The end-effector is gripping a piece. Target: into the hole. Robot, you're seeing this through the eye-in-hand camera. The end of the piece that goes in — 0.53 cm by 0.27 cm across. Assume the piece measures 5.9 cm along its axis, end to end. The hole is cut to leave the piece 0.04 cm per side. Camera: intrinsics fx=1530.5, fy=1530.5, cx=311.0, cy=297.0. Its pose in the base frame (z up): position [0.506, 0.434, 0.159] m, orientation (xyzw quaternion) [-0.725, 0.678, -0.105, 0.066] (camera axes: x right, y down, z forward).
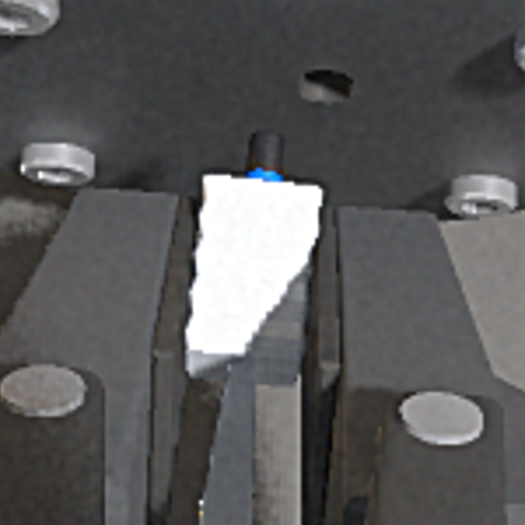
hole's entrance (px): (325, 86)
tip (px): (267, 143)
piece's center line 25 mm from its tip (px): (231, 468)
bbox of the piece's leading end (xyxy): [249, 130, 285, 155]
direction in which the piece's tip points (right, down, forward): [0.10, -0.96, 0.26]
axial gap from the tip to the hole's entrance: 0.5 cm
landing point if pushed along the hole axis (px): (271, 80)
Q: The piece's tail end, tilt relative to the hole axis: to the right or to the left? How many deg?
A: left, 2.2°
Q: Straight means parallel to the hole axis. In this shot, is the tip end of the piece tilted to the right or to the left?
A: It's tilted to the right.
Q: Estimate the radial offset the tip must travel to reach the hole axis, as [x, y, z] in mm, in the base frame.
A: [0.0, -4.2, -0.4]
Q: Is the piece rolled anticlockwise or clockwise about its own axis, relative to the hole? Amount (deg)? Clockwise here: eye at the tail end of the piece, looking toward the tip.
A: anticlockwise, 0.4°
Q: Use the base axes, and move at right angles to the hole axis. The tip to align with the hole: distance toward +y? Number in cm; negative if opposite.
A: -0.4
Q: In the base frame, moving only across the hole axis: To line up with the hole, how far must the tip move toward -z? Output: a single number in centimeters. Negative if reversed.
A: 0.0
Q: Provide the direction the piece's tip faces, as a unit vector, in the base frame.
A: [1.00, -0.04, -0.02]
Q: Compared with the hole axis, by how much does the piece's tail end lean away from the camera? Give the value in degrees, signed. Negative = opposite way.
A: -1.1
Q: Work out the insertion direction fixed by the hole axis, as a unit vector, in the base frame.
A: [1.00, 0.00, 0.00]
